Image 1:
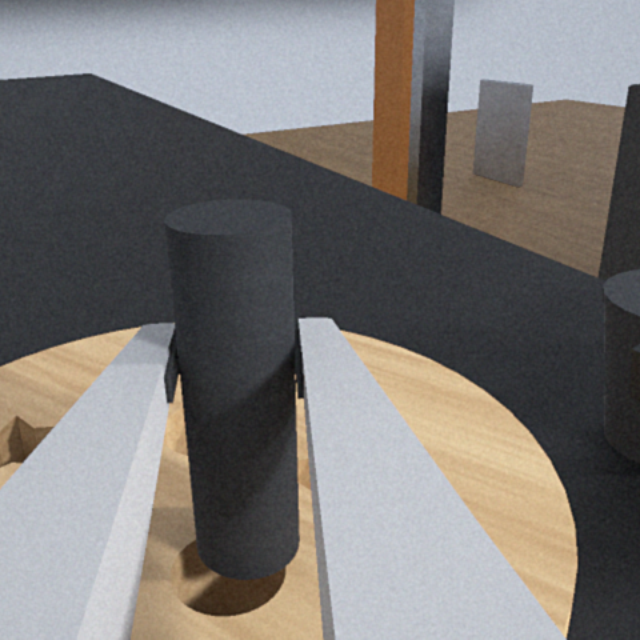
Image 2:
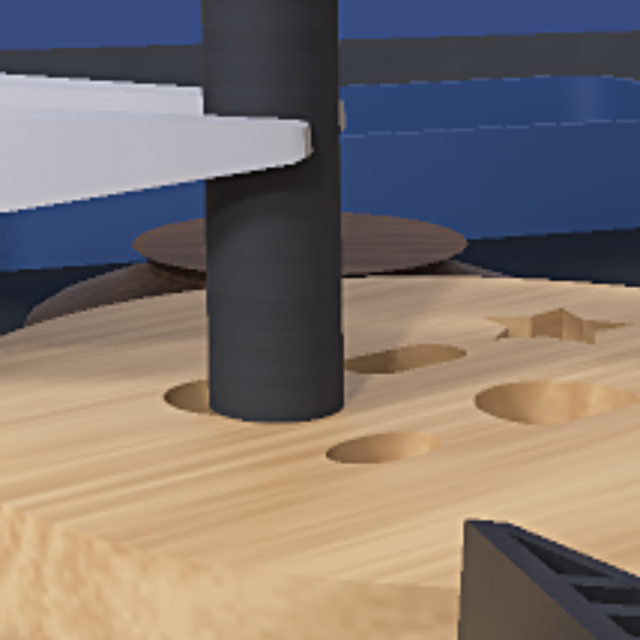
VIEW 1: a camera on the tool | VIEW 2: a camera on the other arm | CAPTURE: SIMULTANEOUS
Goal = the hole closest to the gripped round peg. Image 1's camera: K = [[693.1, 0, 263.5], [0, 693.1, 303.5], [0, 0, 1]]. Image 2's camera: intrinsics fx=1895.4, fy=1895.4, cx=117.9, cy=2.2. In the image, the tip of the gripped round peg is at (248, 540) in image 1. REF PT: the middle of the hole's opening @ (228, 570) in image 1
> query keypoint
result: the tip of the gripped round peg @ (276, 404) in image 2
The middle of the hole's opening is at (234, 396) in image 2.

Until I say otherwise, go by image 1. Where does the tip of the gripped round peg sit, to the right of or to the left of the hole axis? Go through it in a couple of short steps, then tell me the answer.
Lower end at (248, 540), hole at (228, 570)
Gap along the axis ≈ 0.1 mm
Pushed straight in, it lands at (248, 541)
Its miss has a component of 22.1 px to the right
Scale that way ≈ 5.58 px/mm
Offset = 22.1 / 5.58 = 4.0 mm
=> Right

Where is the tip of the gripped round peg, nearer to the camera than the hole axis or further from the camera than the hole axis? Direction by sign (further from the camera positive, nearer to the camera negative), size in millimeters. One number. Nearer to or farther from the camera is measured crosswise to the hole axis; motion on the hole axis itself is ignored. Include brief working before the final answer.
Image 1: lower end at (248, 540), hole at (228, 570)
Image 2: lower end at (276, 404), hole at (234, 396)
Let g be the gap along the axis, d the offset away from image 1's camera, and s the offset to the right in image 1
s ≈ 4.0 mm
In image 1 it looks 4.6 mm out along the axis: 0.72 g + 0.69 d - 0.01 s = 4.6
In image 2 it looks 5.9 mm across the axis (right is positive): 0.99 d - 0.16 s = 5.9
Solving: g = 0.1 mm, d = 6.6 mm
=> 6.6
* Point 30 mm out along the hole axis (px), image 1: (216, 424)
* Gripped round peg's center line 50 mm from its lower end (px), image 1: (232, 288)
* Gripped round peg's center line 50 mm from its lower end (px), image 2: (269, 49)
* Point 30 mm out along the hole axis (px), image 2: (230, 188)
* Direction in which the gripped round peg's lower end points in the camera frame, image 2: [0.02, 1.00, 0.06]
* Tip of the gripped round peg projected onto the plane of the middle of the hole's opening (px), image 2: (276, 405)

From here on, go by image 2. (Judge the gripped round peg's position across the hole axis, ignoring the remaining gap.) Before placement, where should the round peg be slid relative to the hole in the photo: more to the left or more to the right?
It should be slid more to the left.
